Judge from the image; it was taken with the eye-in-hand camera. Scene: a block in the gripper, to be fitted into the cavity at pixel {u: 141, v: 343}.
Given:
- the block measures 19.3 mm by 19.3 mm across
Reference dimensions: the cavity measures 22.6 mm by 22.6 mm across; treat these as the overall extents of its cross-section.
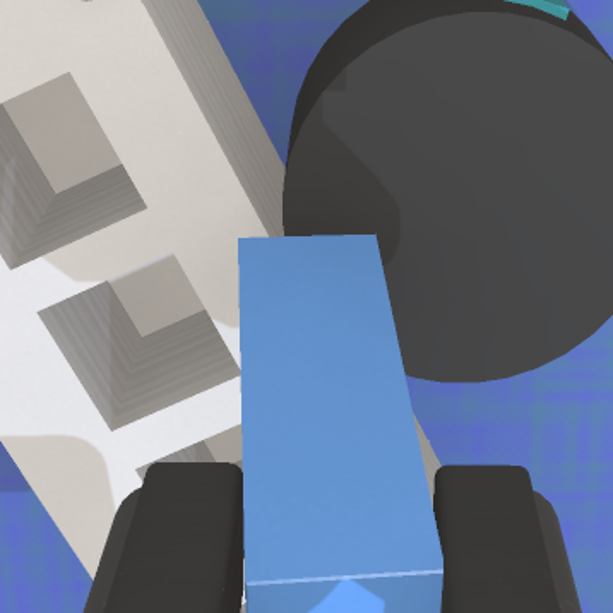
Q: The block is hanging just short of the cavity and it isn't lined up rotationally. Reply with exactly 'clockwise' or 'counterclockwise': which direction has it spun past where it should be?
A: clockwise
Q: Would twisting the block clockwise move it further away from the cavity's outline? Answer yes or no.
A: Yes
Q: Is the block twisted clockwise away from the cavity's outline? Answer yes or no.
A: Yes
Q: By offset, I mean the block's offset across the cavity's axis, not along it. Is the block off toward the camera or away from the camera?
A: toward the camera
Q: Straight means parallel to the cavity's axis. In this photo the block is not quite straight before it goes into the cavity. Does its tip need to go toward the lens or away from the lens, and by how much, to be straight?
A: Away from the lens, 7°
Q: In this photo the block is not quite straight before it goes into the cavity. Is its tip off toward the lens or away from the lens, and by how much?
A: Toward the lens, 7°
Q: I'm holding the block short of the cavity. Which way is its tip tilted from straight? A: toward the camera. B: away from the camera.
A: A
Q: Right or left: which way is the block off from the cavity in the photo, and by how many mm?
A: Right, 22.2 mm
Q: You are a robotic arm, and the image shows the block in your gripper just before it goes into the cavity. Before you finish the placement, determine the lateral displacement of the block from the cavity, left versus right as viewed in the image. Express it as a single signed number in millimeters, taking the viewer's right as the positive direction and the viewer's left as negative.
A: +22.2 mm
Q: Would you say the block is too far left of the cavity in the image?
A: No
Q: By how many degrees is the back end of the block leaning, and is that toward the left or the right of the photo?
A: 6°, toward the right.
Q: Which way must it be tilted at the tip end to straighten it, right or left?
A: right
